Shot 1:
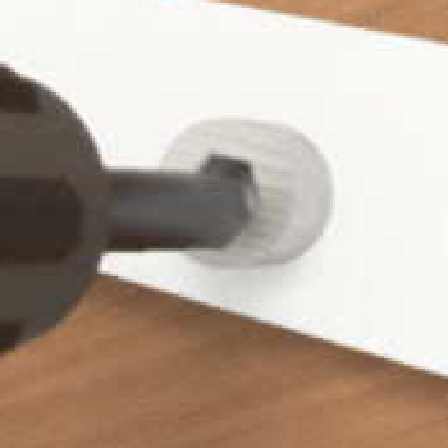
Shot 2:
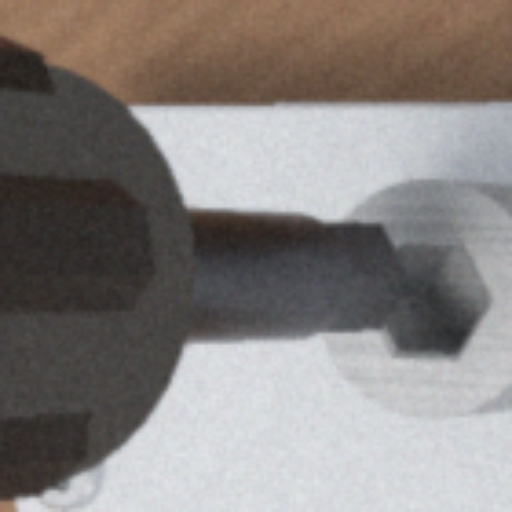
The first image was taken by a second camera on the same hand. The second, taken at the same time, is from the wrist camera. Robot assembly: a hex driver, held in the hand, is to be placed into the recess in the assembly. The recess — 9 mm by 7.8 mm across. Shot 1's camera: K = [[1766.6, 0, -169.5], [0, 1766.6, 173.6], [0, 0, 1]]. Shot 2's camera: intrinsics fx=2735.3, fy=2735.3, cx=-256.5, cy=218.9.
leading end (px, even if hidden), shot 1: [216, 210]
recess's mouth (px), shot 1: [221, 192]
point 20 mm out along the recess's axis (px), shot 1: [138, 190]
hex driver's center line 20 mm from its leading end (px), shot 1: [129, 210]
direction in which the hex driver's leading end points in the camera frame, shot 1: [0.61, 0.02, 0.79]
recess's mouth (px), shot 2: [425, 298]
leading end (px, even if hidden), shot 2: [355, 277]
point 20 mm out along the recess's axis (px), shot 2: [300, 299]
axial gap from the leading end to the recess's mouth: 6.0 mm
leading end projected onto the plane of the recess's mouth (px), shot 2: [391, 277]
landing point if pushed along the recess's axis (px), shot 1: [240, 210]
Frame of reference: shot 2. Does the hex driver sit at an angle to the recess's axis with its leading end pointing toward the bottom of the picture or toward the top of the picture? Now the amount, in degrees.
0°
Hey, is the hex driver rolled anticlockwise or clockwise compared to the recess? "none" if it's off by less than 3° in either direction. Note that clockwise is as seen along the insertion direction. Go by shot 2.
none
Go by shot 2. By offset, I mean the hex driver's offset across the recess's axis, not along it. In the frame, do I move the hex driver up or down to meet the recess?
down
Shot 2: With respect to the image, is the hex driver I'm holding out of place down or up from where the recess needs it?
up
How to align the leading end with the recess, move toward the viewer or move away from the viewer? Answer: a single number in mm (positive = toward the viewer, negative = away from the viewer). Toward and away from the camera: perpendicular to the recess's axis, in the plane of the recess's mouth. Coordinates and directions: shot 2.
2.6
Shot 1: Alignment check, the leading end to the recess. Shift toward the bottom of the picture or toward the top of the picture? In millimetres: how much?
2.0 mm up
